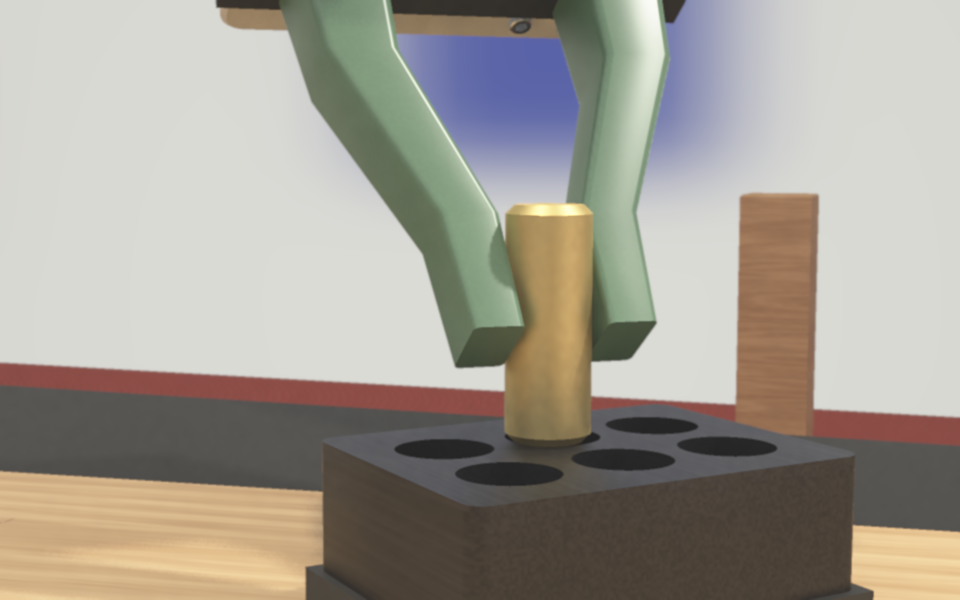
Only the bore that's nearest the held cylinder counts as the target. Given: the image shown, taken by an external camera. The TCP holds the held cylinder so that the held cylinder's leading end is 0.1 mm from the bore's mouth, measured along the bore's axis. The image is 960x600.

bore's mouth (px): [552, 436]
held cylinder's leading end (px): [547, 439]
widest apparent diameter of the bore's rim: 96 px
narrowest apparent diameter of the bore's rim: 19 px
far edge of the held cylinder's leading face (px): [547, 433]
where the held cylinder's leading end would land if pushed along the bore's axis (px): [547, 440]
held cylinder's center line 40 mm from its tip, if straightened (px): [549, 210]
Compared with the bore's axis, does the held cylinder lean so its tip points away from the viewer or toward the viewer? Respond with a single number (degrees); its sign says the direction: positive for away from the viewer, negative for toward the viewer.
0.0
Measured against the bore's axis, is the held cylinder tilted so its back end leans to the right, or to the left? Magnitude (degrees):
0.0°
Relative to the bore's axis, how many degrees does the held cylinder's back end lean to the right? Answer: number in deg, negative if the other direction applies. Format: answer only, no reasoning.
0.0
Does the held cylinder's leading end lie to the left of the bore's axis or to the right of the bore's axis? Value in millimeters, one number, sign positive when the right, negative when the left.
-0.9
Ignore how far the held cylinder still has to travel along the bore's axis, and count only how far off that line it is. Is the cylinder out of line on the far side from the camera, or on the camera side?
On the camera side, 3.8 mm.
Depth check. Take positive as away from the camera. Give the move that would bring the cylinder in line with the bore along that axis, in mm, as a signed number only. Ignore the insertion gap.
+3.8
